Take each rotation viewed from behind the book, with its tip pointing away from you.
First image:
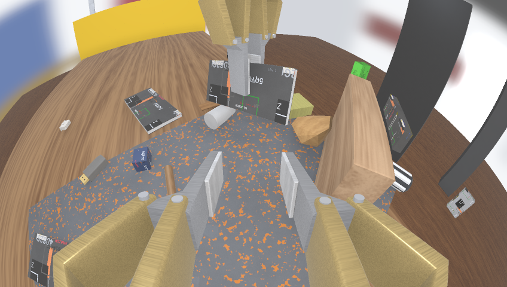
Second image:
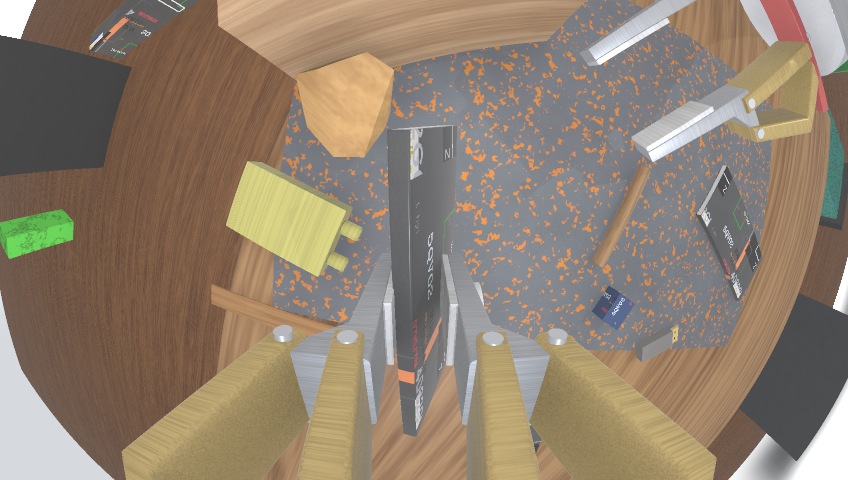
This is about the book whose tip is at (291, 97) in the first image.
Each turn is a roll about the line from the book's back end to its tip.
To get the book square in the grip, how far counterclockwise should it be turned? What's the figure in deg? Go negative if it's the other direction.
-18
